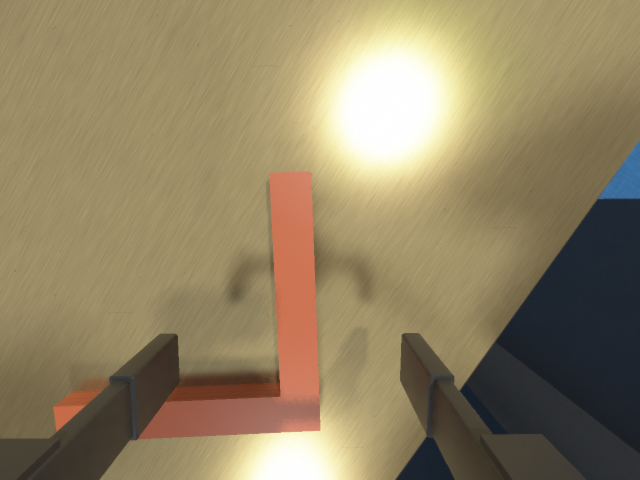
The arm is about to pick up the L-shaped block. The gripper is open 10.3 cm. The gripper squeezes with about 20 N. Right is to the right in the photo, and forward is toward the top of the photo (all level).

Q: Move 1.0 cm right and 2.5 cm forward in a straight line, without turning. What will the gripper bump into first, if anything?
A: Nothing
